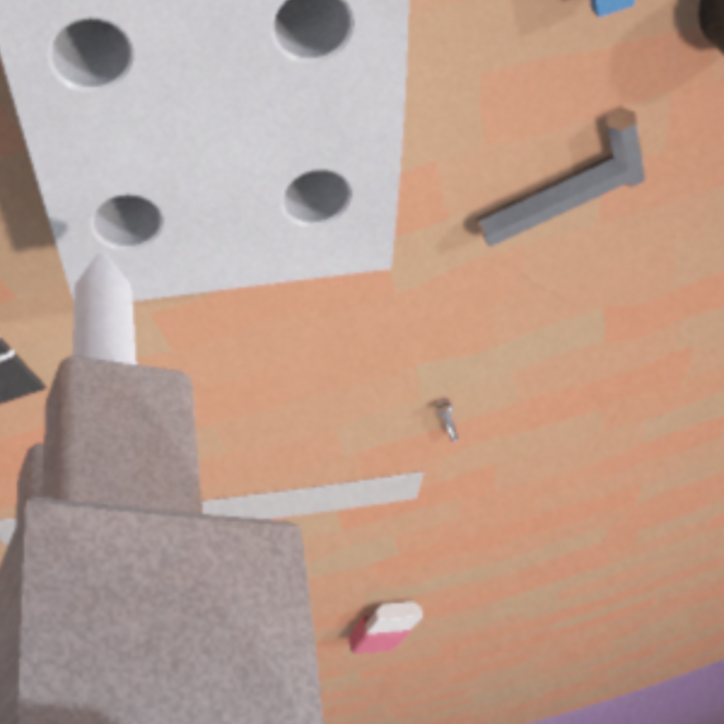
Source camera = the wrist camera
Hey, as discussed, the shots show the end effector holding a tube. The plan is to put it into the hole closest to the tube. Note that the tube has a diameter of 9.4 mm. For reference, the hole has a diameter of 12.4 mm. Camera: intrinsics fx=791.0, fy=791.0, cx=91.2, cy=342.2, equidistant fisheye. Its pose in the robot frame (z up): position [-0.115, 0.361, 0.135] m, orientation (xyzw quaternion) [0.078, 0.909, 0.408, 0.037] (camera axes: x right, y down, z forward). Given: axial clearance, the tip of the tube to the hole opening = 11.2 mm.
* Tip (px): (101, 258)
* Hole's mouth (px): (127, 223)
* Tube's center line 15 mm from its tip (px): (103, 319)
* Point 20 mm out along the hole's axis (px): (130, 300)
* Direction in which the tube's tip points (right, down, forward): [-0.01, -0.72, 0.69]
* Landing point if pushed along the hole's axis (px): (100, 216)
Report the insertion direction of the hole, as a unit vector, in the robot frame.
[0.00, 0.00, -1.00]
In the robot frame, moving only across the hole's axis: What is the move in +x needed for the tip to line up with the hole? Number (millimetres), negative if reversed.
-4.5
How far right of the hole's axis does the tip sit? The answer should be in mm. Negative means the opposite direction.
-4.7
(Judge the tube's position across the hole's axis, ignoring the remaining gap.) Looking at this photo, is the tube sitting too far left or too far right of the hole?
It's sitting too far left.
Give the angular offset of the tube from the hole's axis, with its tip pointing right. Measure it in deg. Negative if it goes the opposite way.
-1
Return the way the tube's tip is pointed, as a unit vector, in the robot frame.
[0.02, 0.03, -1.00]
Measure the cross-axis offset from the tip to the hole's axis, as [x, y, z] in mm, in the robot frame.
[-4.5, 2.3, 0.0]
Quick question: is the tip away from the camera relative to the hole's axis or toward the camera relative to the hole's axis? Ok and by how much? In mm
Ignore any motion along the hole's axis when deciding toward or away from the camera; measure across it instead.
1.7 mm toward
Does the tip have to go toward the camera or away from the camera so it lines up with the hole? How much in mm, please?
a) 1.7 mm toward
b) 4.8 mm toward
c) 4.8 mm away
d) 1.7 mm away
d
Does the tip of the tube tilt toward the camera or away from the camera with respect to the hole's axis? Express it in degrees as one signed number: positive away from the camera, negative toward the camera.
+2
